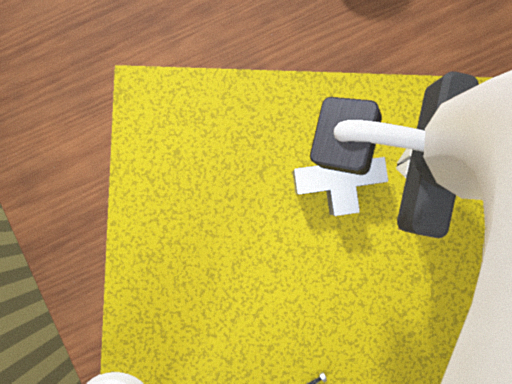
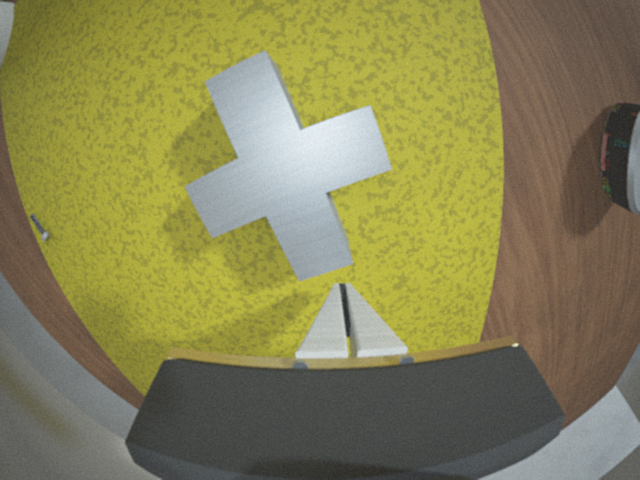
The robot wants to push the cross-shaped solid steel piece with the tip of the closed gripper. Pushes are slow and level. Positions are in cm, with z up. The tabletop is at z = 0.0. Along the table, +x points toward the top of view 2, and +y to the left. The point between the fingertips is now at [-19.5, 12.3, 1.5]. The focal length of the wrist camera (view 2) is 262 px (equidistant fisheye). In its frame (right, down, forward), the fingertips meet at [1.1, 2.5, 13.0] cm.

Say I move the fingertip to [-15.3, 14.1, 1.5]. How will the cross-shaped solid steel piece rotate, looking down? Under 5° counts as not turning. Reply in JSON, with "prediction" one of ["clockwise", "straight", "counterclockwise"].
{"prediction": "straight"}
